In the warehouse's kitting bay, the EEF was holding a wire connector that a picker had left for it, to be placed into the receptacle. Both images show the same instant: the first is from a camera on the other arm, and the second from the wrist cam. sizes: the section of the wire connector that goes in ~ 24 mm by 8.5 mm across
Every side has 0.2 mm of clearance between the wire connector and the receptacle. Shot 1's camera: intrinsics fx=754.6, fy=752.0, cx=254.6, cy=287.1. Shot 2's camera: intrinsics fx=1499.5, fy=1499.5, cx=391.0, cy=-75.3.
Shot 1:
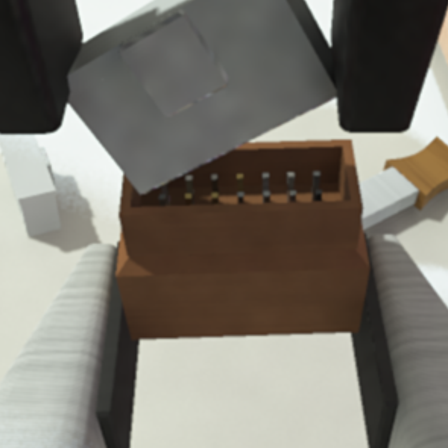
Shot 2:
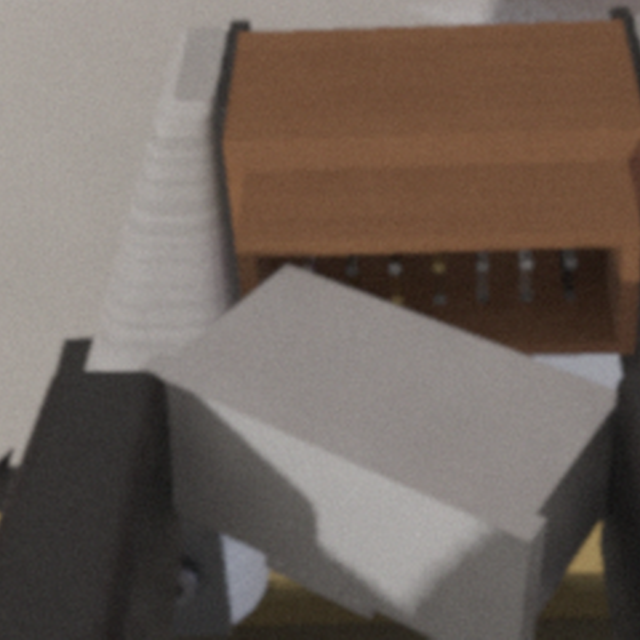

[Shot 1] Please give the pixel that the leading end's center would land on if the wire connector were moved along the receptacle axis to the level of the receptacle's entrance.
(240, 176)
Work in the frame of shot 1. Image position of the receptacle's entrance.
(240, 175)
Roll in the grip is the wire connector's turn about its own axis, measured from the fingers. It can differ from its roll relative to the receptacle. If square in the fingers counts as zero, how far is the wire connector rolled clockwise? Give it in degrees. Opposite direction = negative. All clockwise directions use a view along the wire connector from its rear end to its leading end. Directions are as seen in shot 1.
4
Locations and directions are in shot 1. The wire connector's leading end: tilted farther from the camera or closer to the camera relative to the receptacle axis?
Closer
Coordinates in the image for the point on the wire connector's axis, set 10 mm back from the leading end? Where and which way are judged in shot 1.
(186, 51)
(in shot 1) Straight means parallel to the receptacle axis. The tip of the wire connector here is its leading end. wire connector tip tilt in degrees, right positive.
30
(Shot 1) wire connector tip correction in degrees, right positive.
-30
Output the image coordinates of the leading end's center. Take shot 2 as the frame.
(443, 379)
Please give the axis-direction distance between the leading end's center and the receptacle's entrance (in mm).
7 mm
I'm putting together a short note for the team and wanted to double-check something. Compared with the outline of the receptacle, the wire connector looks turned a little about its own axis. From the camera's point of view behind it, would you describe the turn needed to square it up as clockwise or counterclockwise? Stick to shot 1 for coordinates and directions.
Counterclockwise
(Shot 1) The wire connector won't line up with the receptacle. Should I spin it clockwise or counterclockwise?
Spin it 2° counterclockwise.
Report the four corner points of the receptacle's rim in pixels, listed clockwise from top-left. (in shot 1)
(135, 152), (342, 146), (351, 200), (130, 207)
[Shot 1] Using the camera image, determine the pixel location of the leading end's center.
(238, 129)
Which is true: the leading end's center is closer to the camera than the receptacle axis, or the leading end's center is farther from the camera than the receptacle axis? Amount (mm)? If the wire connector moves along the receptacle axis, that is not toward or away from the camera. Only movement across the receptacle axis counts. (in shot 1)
0 mm
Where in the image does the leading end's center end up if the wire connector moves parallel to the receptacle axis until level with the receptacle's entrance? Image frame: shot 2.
(440, 301)
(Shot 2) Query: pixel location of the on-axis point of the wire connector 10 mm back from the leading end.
(362, 466)
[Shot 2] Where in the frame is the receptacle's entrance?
(440, 300)
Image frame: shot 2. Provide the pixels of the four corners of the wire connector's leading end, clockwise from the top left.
(290, 262), (625, 390), (610, 506), (285, 369)
